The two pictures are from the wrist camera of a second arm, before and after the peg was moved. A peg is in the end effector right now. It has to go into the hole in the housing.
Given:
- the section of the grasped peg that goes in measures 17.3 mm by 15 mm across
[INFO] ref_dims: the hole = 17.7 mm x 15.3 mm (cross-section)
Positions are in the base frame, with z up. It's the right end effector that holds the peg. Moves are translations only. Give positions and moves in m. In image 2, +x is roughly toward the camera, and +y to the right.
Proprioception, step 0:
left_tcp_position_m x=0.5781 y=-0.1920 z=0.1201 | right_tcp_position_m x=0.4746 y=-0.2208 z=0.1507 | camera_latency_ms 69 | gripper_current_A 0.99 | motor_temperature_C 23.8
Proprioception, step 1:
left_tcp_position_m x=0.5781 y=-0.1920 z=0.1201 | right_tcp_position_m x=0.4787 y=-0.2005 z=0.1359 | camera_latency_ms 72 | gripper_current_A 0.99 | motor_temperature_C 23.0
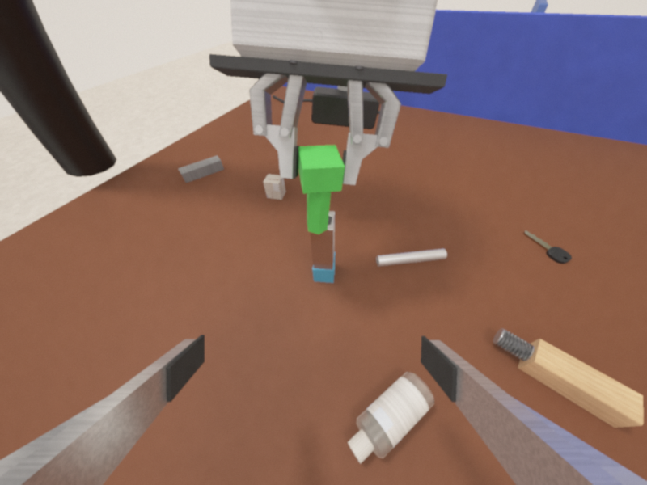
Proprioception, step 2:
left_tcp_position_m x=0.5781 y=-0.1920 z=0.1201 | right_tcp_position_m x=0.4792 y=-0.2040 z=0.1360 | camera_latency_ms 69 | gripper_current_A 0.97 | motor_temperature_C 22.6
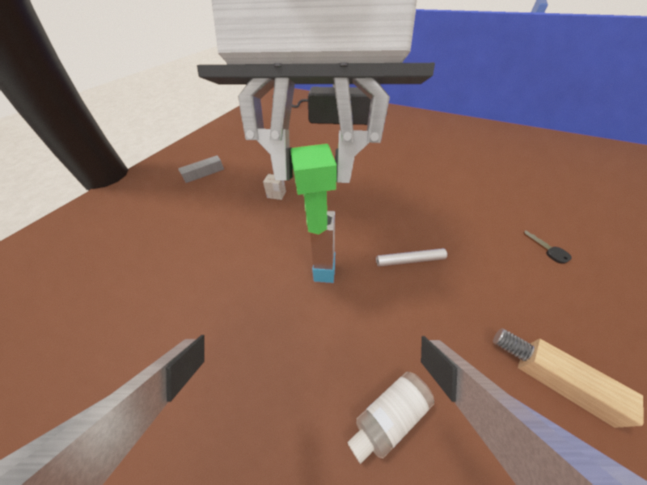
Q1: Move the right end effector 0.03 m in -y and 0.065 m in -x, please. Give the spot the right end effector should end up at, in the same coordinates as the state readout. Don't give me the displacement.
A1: x=0.4142 y=-0.2340 z=0.1360
